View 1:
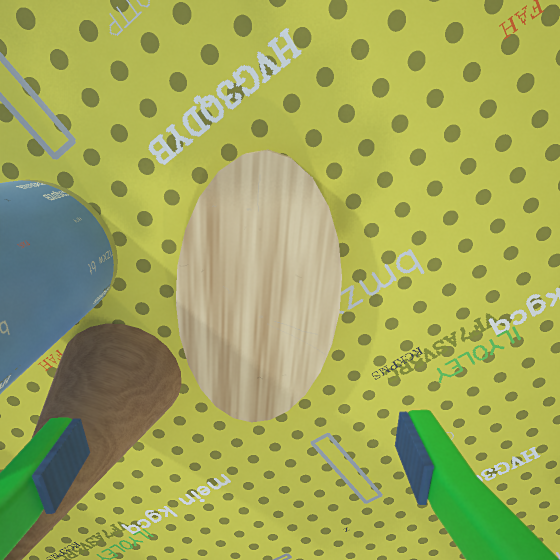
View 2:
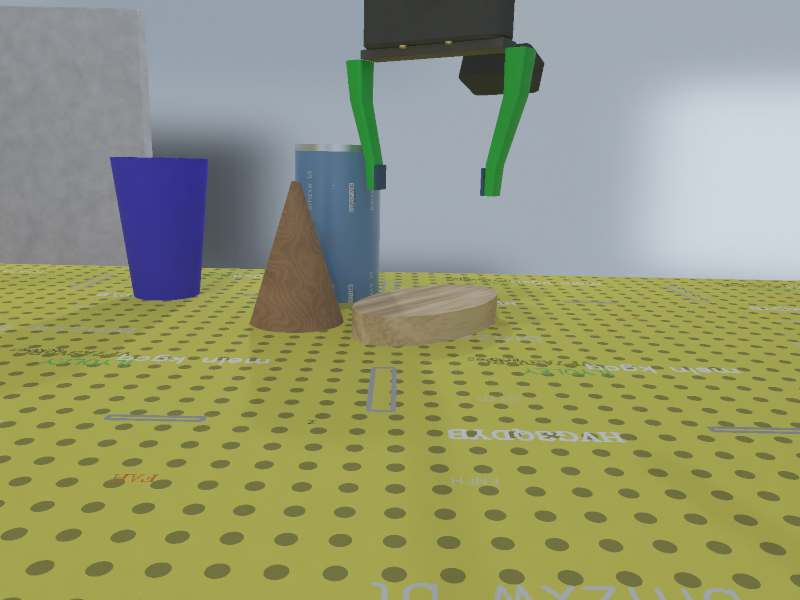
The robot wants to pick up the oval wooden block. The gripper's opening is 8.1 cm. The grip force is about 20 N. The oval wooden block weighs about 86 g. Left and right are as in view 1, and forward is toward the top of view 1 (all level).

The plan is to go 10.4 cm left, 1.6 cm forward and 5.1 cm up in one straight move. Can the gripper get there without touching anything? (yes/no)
no
